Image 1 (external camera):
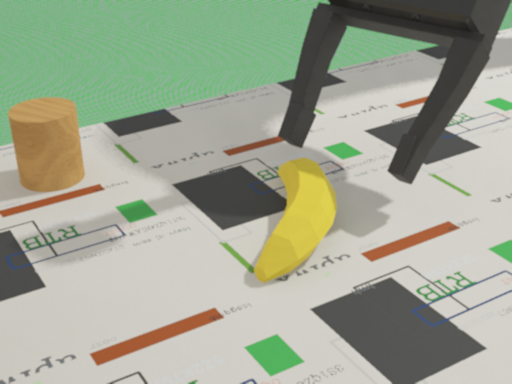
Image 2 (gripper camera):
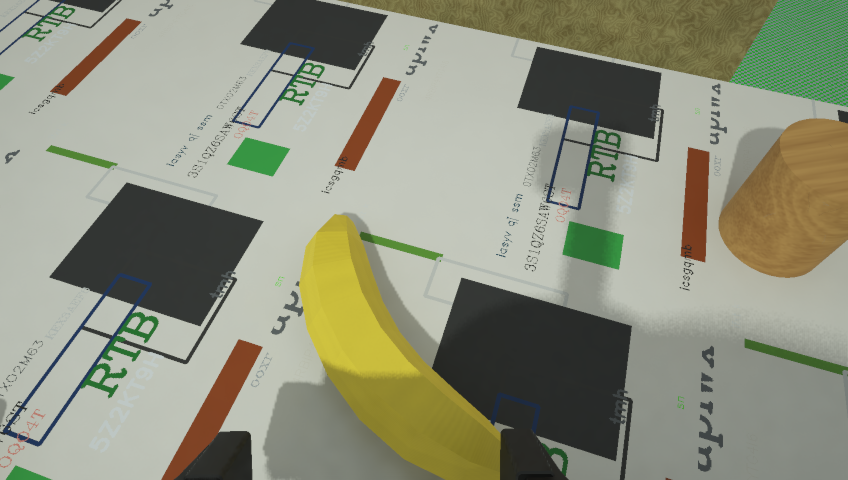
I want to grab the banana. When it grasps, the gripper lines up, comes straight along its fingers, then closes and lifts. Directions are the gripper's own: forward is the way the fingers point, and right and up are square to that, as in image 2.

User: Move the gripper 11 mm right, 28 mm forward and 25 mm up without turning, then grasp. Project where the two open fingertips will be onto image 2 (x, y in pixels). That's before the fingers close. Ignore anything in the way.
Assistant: (307, 348) and (520, 347)

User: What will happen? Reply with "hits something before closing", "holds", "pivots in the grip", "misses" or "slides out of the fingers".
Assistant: slides out of the fingers
